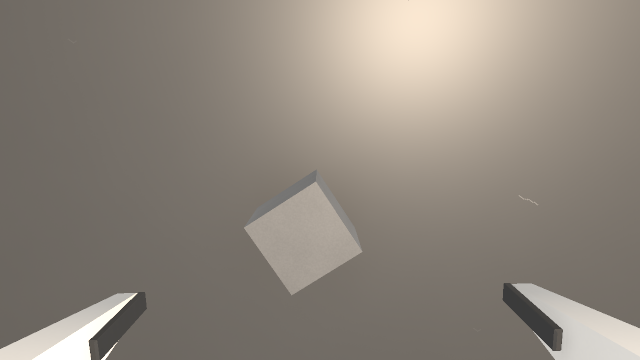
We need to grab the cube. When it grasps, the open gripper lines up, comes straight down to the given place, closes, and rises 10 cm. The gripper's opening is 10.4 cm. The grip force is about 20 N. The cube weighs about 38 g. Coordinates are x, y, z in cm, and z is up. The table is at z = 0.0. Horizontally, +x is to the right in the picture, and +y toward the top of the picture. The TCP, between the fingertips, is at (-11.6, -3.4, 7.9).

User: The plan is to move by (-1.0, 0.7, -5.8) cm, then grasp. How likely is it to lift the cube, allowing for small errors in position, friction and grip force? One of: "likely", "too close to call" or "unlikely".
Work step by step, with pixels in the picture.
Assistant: Open fingertips: (182, 223) and (419, 217)
Their height above the table: 2.1 cm
Way in: clear.
The fingers overlap it by 1.3 cm from their tips.
Width at the pads: 4.2 cm
Once gripped, the pads press on it about 10° from head-on.
Weight: about 38 g
Center of mass: (305, 227), 0.5 cm horizontally from the middle of where it's gripped
The pads can hold that.
Answer: likely

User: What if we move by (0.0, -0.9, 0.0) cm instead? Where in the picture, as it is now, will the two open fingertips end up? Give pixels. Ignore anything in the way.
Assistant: (148, 326) and (500, 318)

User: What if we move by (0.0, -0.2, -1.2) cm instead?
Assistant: (163, 287) and (485, 279)

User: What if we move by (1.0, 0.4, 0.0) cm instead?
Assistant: (179, 287) and (536, 279)

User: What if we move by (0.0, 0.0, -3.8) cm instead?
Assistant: (190, 253) and (456, 247)
